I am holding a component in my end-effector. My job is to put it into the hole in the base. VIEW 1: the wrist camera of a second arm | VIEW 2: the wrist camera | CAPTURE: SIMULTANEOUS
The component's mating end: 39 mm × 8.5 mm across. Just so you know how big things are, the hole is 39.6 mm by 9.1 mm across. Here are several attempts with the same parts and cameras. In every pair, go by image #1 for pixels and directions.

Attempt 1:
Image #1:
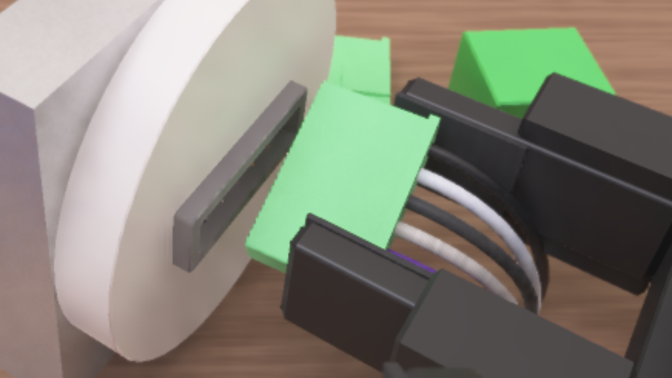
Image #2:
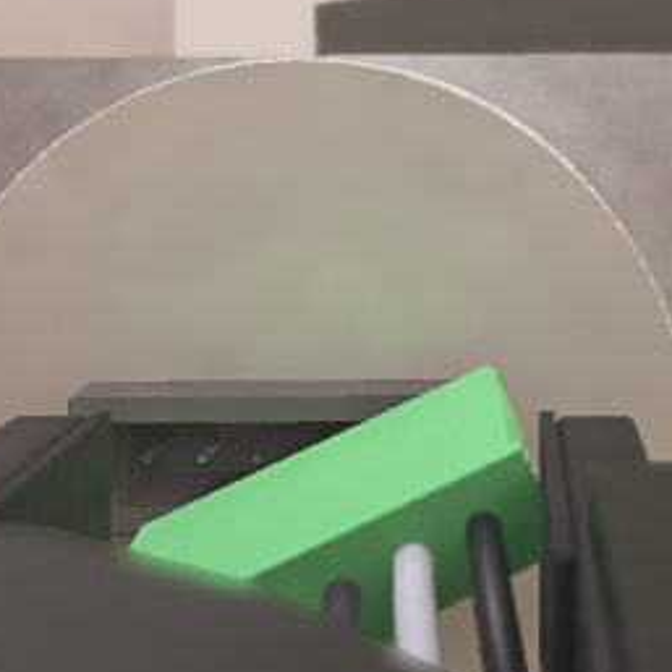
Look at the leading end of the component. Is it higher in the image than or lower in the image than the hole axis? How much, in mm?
4.8 mm higher
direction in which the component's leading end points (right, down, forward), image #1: [-0.87, -0.33, 0.36]

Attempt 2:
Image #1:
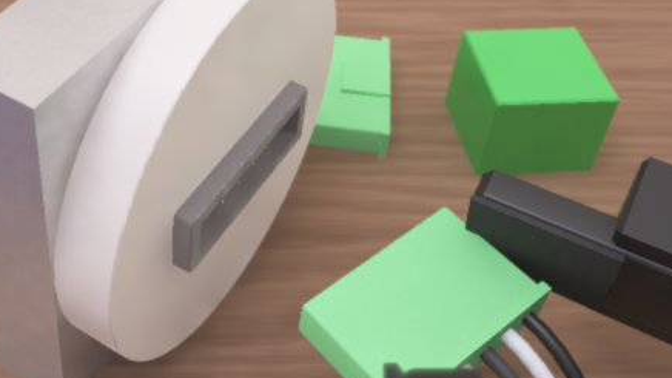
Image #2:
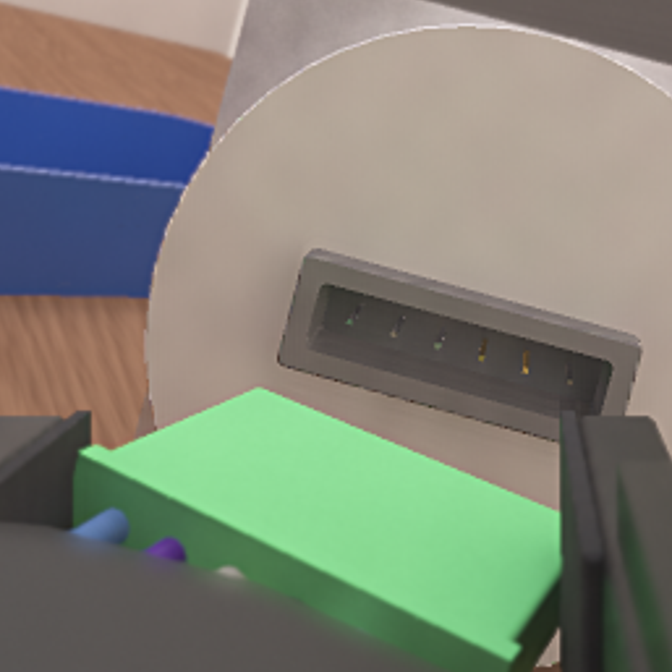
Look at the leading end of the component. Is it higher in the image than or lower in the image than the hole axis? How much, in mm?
5.1 mm lower
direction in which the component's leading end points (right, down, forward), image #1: [-0.60, -0.55, 0.59]

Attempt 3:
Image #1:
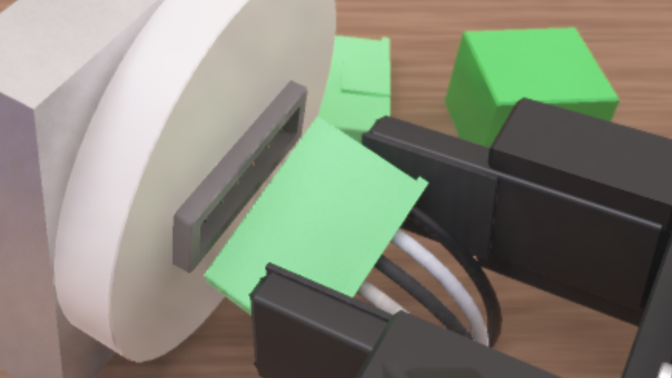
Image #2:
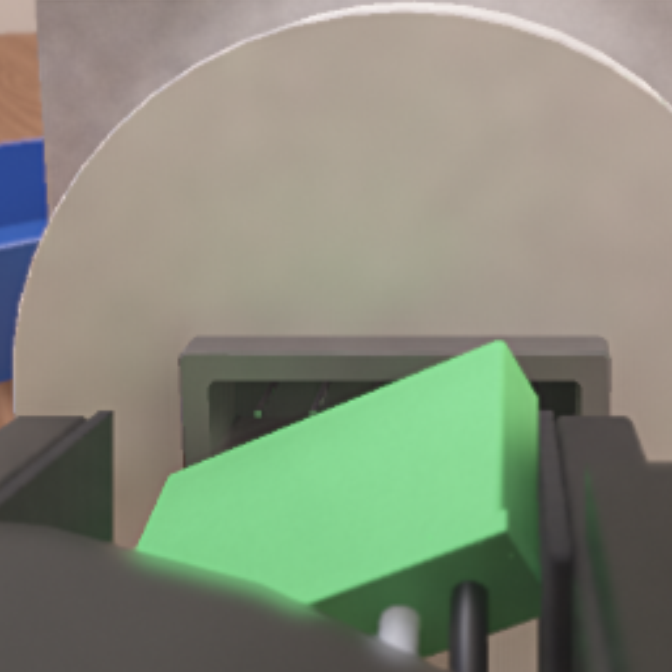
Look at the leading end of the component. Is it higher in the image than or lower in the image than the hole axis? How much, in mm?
3.0 mm lower
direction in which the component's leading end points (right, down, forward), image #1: [-0.80, -0.54, 0.28]
